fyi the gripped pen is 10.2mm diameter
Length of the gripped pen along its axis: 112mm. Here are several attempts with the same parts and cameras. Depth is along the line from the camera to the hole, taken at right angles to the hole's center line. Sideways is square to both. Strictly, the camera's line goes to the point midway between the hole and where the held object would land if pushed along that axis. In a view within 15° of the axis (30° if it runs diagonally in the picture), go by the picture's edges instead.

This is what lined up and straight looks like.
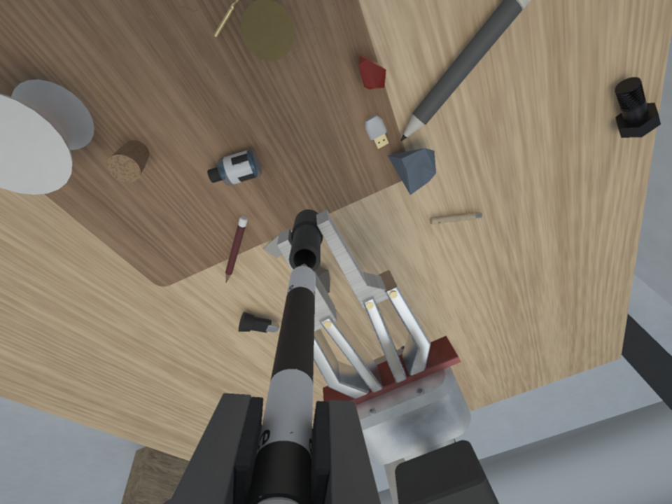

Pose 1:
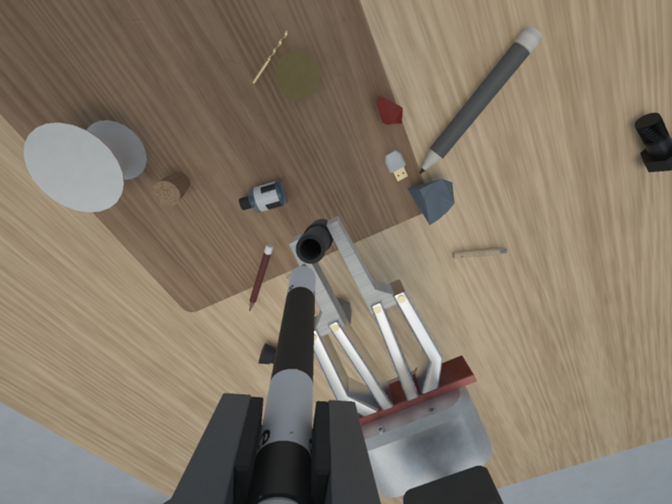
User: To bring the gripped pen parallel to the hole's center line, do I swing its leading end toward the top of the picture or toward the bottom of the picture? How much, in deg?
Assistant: down, 10 deg

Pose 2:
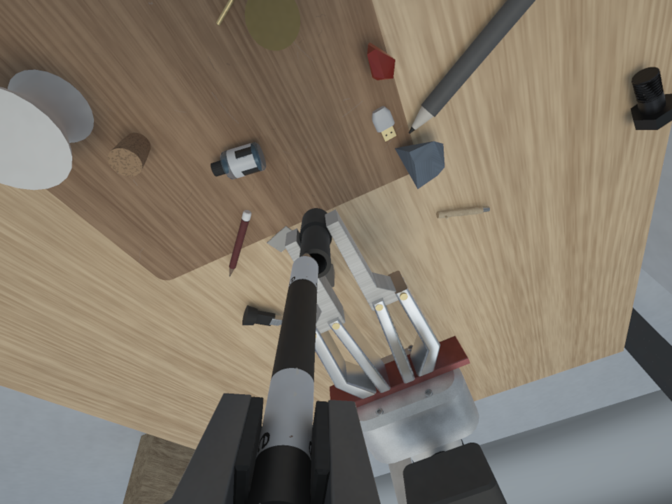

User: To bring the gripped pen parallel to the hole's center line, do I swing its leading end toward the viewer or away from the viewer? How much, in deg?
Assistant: away, 2 deg

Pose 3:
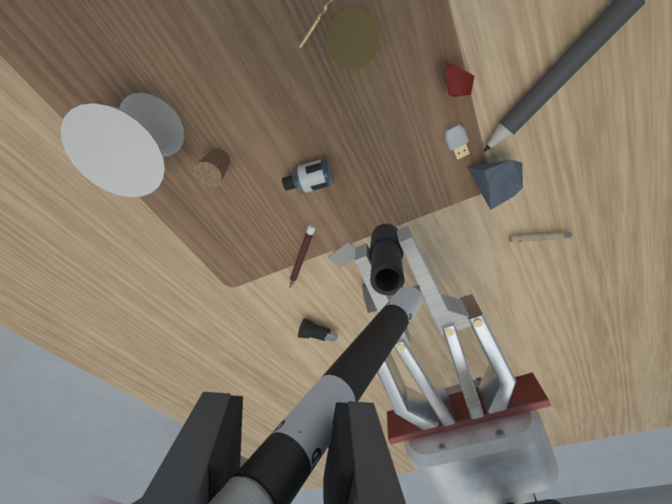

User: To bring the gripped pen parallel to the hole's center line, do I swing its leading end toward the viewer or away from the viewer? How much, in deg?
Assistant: toward, 6 deg

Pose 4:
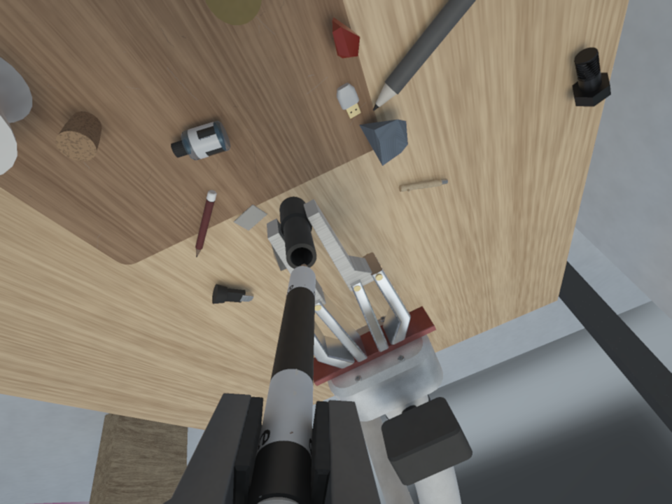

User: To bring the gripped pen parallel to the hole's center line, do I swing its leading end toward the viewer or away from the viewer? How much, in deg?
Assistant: toward, 9 deg

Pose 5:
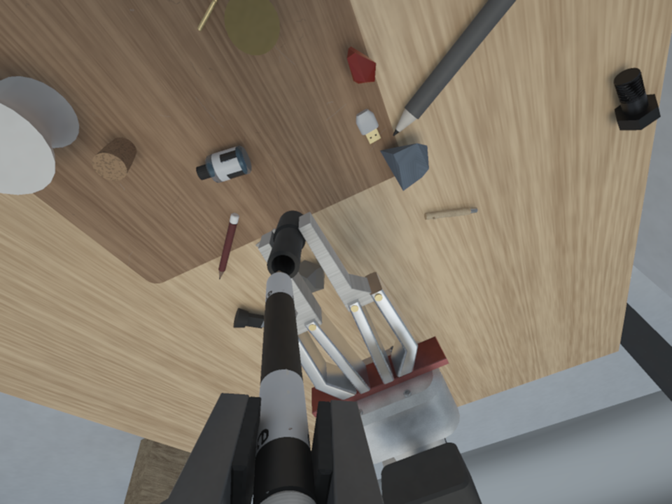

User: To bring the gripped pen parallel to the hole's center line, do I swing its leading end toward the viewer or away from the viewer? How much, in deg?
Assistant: toward, 5 deg

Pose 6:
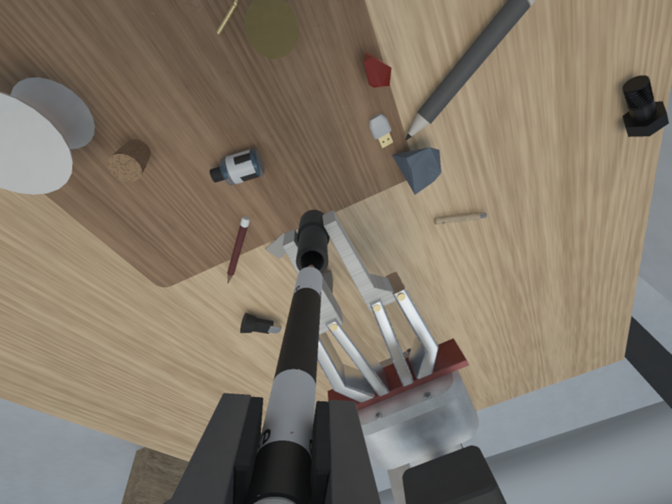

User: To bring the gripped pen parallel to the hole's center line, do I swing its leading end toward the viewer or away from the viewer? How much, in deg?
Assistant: 0 deg

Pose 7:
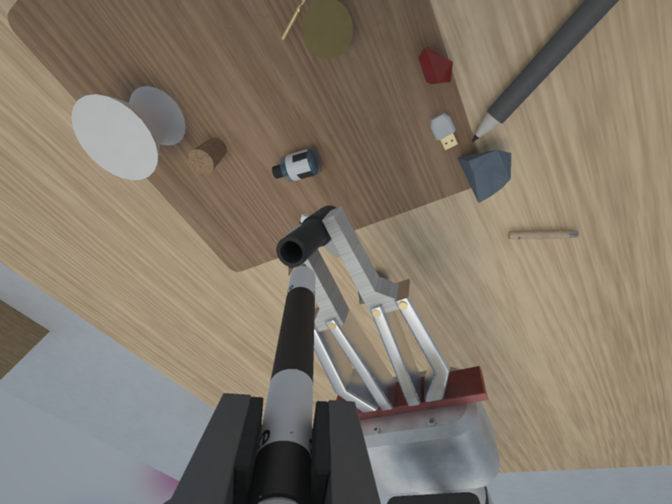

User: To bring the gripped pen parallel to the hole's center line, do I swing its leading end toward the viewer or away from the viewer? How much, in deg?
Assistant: toward, 12 deg
